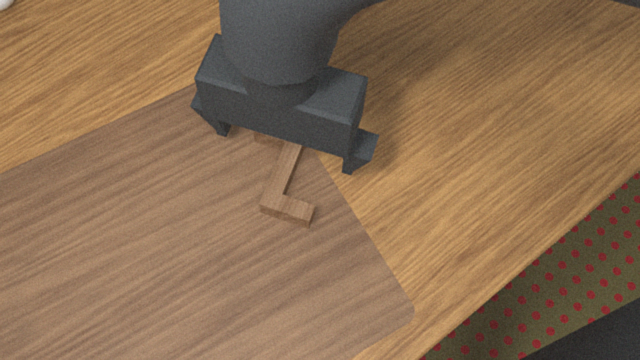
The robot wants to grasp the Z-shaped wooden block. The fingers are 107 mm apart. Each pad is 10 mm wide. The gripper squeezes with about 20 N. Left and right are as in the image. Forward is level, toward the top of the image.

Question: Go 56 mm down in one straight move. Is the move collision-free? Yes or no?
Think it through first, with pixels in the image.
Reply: Path of the gripper's tip: [285, 148] to [287, 174]
Height above the table: 31 mm to -24 mm
After 32 mm, a finger hits the table at [352, 177].
Answer: No
